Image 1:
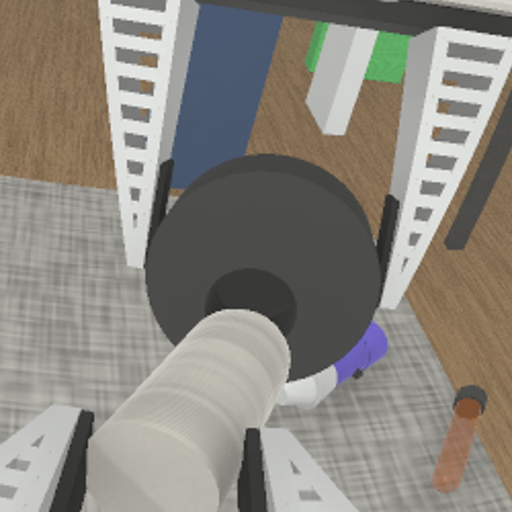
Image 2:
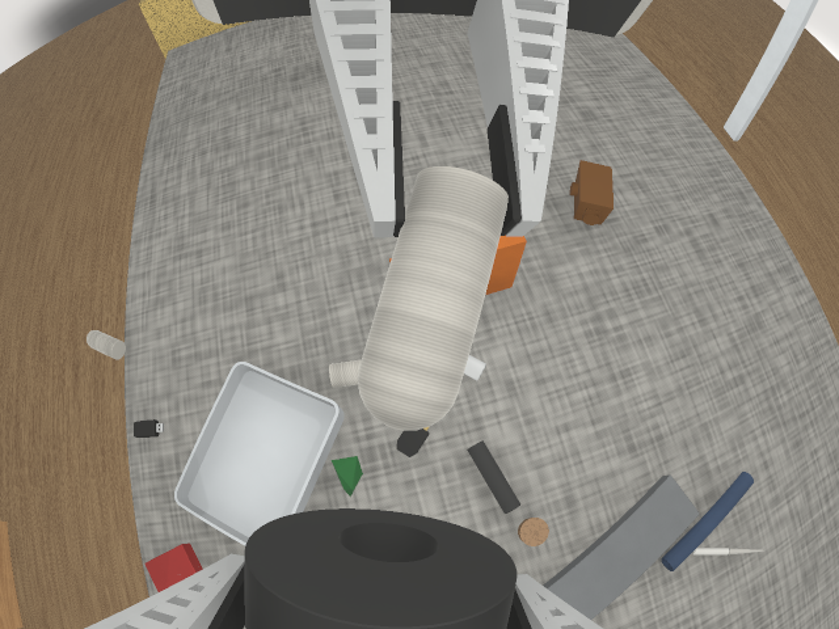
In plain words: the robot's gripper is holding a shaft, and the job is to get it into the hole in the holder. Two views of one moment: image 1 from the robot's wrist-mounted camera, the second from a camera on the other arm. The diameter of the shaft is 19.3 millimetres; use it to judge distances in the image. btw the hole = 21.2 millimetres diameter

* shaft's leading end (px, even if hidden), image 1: (250, 339)
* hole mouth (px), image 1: (250, 310)
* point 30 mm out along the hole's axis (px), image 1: (236, 374)
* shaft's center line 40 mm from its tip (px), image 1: (172, 450)
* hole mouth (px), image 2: (388, 540)
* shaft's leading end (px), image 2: (394, 427)
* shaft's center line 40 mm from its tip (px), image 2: (451, 229)
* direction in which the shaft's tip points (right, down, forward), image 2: [-0.28, 0.95, -0.12]
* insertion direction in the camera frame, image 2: [-0.10, 0.99, -0.12]
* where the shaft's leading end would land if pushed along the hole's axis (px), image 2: (382, 551)
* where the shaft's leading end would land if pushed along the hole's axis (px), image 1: (260, 287)
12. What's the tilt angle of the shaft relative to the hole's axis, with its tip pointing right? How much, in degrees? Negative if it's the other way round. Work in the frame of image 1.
10.5
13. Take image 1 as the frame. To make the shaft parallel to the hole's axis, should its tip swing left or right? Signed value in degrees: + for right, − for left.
-10.5
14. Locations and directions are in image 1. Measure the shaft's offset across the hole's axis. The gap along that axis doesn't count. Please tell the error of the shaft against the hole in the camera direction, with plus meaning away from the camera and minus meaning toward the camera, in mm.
-6 mm
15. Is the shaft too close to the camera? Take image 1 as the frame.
Yes.
